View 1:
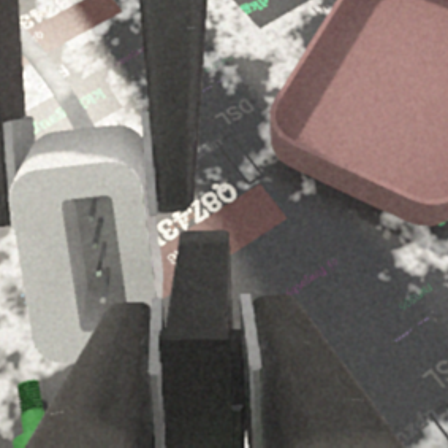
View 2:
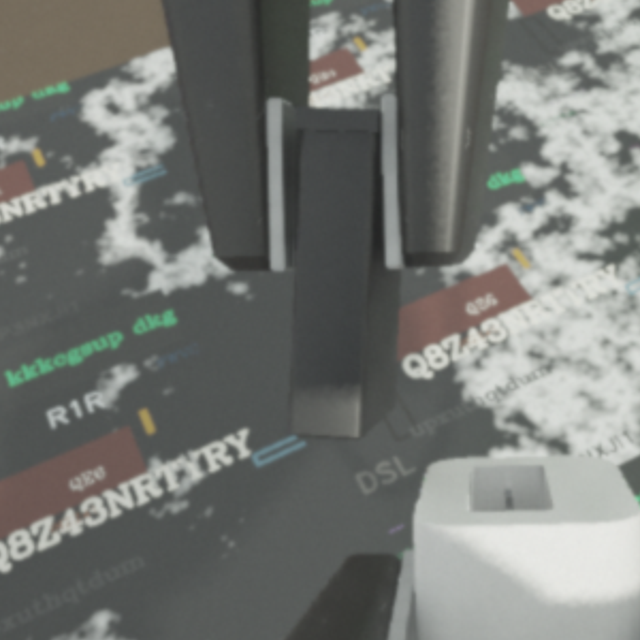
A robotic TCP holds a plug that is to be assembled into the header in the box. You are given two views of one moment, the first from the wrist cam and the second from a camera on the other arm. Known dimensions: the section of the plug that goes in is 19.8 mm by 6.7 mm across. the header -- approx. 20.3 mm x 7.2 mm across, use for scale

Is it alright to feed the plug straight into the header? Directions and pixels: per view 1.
Not yet. Swing the plug's back end 3.7° right, pivoting on its leading end. Twist it 3.7° counterclockwise, as seen from its back end. Shift the plug 15.8 mm left and 0.9 mm closer to the camera. Then guide it straight in.
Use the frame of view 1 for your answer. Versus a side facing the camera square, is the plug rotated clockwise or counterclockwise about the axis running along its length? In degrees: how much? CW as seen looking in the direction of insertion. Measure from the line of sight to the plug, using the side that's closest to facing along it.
counterclockwise, 6.2°
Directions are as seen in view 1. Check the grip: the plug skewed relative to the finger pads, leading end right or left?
right
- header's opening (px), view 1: (95, 264)
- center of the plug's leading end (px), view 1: (207, 297)
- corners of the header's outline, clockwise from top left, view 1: (60, 200), (111, 194), (130, 327), (80, 332)
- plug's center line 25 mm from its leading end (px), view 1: (199, 411)
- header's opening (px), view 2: (509, 486)
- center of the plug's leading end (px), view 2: (345, 421)
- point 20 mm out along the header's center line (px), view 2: (503, 267)
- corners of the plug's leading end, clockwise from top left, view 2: (285, 436), (331, 405), (396, 409), (362, 440)
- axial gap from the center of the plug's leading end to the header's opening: 5.6 mm
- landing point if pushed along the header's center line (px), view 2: (347, 481)
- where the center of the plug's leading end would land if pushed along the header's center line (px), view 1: (206, 278)
